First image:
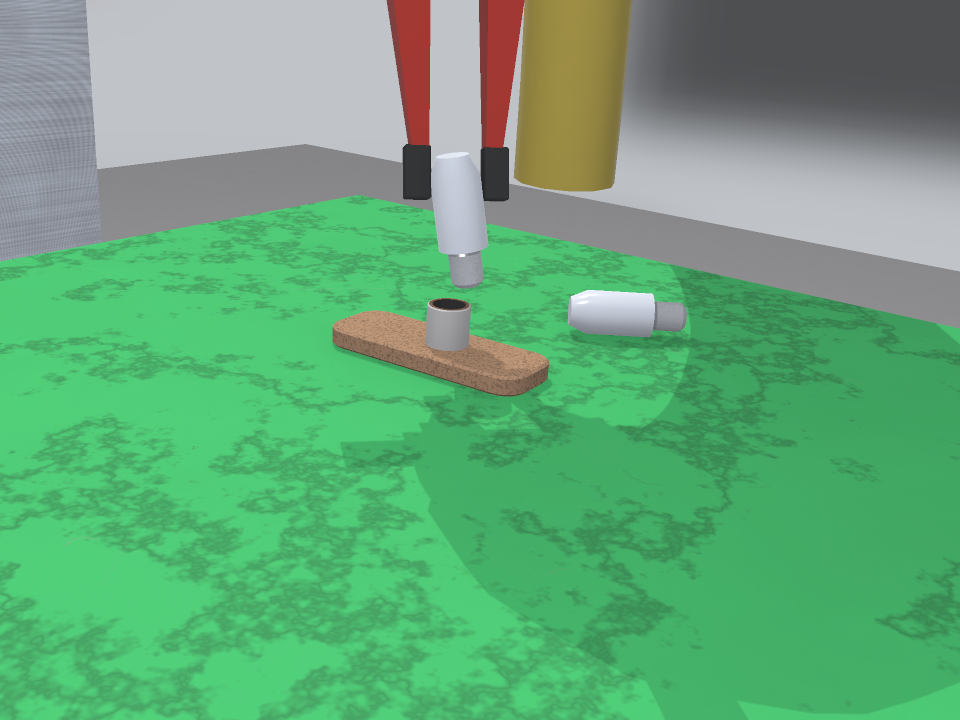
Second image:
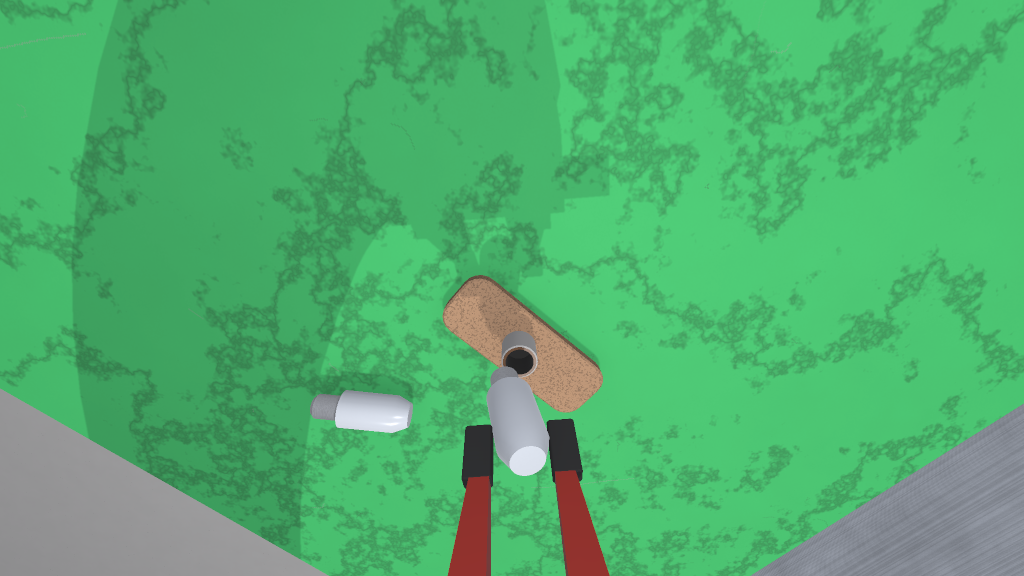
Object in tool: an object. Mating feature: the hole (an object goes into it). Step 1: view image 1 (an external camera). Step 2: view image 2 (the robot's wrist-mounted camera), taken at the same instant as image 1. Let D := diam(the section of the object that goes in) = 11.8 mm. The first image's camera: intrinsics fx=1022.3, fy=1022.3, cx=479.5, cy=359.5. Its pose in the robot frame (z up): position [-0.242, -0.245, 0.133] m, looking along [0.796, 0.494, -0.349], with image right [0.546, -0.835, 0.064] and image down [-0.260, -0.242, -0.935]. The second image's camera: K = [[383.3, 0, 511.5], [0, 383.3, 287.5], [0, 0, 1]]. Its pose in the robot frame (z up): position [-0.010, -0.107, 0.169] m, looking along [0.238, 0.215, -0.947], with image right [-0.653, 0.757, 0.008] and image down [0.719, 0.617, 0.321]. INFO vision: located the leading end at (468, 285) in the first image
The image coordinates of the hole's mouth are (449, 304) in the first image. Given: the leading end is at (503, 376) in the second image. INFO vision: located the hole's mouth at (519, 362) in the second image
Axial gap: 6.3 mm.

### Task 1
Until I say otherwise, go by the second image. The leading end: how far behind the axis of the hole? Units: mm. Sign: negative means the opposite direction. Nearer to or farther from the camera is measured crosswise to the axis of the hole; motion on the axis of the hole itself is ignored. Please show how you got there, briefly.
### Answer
The second image: leading end at (503, 376), hole at (519, 362)
The first image: leading end at (468, 285), hole at (449, 304)
Let g be the gap along the axis, d the offset away from the second image's camera, and s the offset to the right in the second image
s ≈ -6.9 mm
In the second image it looks 5.5 mm out along the axis: 0.5 g + 0.87 d + 0.04 s = 5.5
In the first image it looks 7.2 mm out along the axis: 0.95 g + 0.3 d - 0.04 s = 7.2
Solving: g = 6.3 mm, d = 3.0 mm
Final answer: 3.0
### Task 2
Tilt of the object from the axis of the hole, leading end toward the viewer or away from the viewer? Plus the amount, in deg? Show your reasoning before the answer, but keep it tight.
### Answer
If it were straight, the object would be seen about 32° from end-on
It's seen about 34° from end-on
Its tail end leans 34 - 32 = 2° away from the viewer, so its leading end points toward the viewer
Final answer: 2° toward
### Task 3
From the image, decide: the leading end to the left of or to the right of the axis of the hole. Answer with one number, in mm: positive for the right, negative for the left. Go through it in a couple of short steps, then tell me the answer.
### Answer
Leading end at (503, 376), hole at (519, 362)
Gap along the axis ≈ 6.3 mm
Pushed straight in, it lands at (503, 368)
Its miss has a component of 15.9 px to the left
Scale that way ≈ 2.3 px/mm
Offset = 15.9 / 2.3 = 6.9 mm
Final answer: -6.9
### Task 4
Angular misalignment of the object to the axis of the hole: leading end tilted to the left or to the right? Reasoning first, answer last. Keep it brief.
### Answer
Leading end at (503, 376)
30 mm back along its center line: (517, 424)
If it were straight, that would be at (502, 423)
The difference has a component of 14.9 px to the right
At about 2.88 px/mm, that's 14.9 / 2.88 = 5.2 mm
Its tail end leans asin(5.2 / 30) = 10° that way, so its leading end points to the left
Final answer: Left
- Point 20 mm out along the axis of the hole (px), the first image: (452, 250)
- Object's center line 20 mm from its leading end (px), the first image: (461, 231)
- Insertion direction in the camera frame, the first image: [-0.06, 0.93, 0.35]
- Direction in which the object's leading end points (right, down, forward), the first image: [0.11, 0.93, 0.34]
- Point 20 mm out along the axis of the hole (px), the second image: (520, 388)
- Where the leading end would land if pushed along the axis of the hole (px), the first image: (467, 302)
